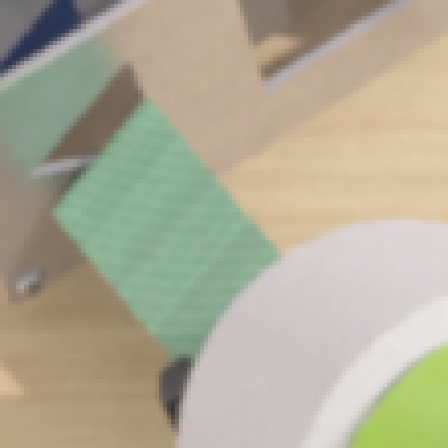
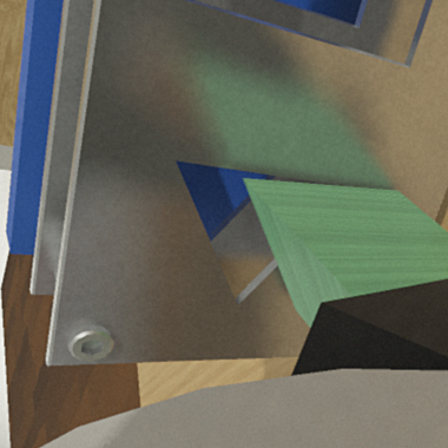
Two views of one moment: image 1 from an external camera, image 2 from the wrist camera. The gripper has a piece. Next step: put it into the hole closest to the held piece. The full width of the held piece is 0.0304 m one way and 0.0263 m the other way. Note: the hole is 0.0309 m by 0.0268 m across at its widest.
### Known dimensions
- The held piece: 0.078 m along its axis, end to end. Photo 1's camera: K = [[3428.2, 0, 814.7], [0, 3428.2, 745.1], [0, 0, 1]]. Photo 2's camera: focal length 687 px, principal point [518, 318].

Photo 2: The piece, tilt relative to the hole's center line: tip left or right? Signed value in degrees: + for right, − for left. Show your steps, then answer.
Tip at [316, 229]
10 mm back along its center line: [342, 256]
If it were straight, that would be at [337, 257]
The difference has a component of 5.0 px right
At about 5.83 px/mm, that's 5.0 / 5.83 = 0.9 mm
Its back end leans asin(0.9 / 10) = 5° that way, so its tip points left
Final answer: -5

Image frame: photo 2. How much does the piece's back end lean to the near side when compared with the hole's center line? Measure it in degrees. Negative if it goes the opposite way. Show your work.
If it were straight, the piece would be seen about 37° from end-on
It's seen about 39° from end-on
Its back end leans 39 - 37 = 2° to the far side, so its tip points to the near side
Final answer: -2

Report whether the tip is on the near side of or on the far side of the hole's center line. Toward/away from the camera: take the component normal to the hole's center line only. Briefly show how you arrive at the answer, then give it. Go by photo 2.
Photo 2: tip at [316, 229], hole at [260, 221]
Photo 1: tip at [126, 160], hole at [106, 128]
Let g be the gap along the axis, d the offset away from photo 2's camera, and s the offset to the right in photo 2
s ≈ 7.2 mm
In photo 2 it looks 5.9 mm out along the axis: 0.56 g + 0.83 d - 0.04 s = 5.9
In photo 1 it looks 6.9 mm out along the axis: 0.84 g + 0.31 d + 0.45 s = 6.9
Solving: g = 2.1 mm, d = 6.0 mm
Final answer: Far side

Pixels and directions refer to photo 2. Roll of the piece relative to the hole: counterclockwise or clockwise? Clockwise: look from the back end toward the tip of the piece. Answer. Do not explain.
Counterclockwise

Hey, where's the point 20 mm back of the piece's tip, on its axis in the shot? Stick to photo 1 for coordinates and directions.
[187, 233]

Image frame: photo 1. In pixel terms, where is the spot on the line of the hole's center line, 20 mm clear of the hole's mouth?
[163, 200]

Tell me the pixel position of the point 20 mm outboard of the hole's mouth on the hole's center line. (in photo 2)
[301, 283]

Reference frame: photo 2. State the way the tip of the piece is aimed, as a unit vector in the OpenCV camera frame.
[-0.62, -0.54, 0.56]

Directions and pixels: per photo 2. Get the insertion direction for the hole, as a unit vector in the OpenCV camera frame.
[-0.55, -0.58, 0.60]

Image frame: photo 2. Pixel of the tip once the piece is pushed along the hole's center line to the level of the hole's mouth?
[311, 223]

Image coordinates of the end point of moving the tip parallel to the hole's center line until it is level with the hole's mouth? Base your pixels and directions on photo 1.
[120, 152]
